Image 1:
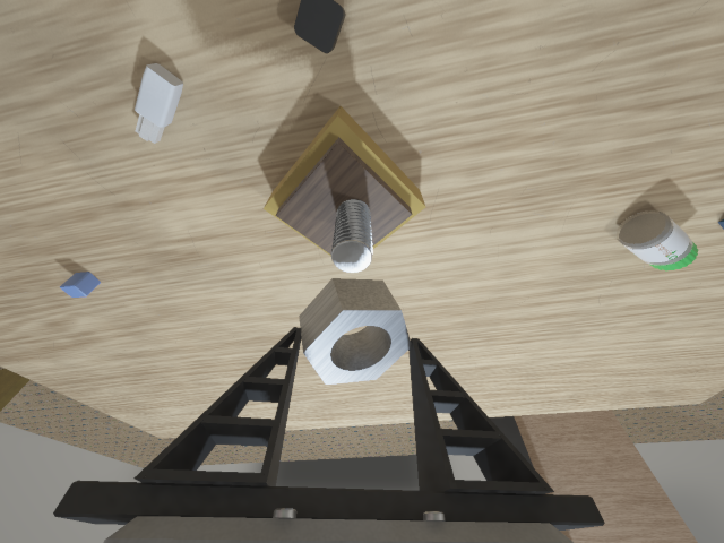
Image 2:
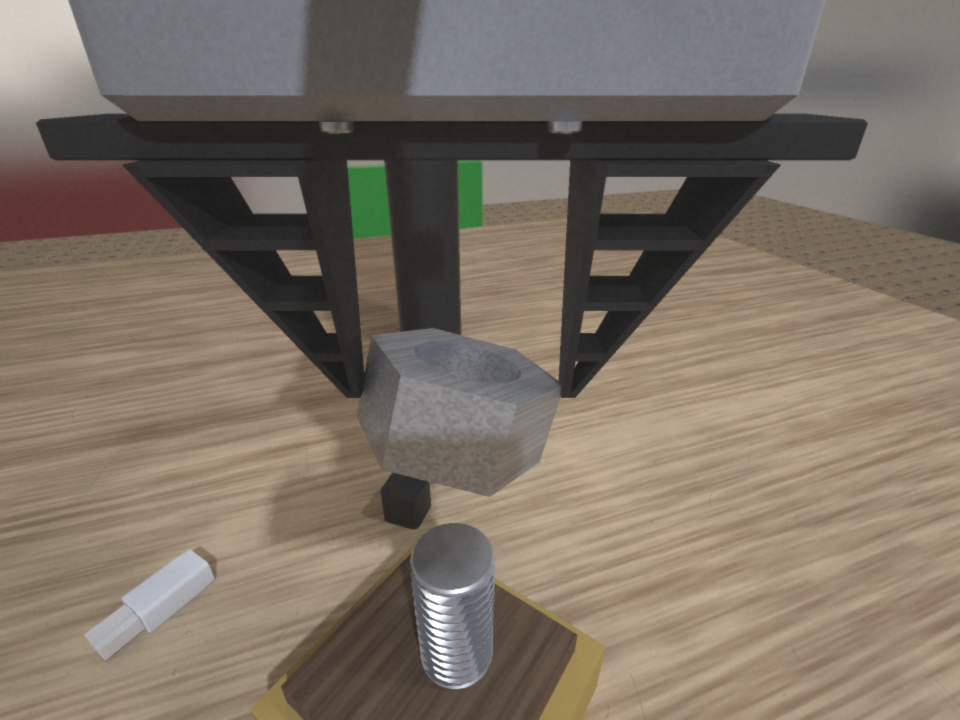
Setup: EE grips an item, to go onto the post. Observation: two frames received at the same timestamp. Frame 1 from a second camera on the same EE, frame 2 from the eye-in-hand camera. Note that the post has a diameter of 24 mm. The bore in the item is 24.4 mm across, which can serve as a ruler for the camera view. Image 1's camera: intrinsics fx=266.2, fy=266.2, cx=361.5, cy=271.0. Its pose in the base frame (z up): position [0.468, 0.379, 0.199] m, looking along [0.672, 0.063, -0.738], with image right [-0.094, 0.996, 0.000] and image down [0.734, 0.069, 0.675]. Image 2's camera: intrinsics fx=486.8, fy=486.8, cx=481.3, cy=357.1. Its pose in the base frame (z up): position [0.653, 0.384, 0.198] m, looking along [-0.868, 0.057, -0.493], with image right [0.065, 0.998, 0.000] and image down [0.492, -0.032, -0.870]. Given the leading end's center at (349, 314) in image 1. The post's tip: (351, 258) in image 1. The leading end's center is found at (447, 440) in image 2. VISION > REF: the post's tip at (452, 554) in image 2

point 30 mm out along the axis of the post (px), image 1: (350, 298)
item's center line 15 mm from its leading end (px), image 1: (358, 339)
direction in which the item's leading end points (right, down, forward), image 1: [-0.27, -0.52, 0.81]
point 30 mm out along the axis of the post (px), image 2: (448, 471)
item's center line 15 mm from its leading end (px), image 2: (462, 382)
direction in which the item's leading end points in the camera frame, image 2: [-0.24, 0.93, 0.29]
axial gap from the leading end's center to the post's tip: 40 mm
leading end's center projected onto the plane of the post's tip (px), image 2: (452, 554)
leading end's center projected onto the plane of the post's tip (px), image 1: (351, 258)
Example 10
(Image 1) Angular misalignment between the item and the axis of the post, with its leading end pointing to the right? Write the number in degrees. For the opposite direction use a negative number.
-15
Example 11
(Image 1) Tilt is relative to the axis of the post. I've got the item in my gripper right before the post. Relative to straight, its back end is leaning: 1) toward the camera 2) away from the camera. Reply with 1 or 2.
1
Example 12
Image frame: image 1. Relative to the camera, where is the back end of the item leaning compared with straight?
Toward the camera
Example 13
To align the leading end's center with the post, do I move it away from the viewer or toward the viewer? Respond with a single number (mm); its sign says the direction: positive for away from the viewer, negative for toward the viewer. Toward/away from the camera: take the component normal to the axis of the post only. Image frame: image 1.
0
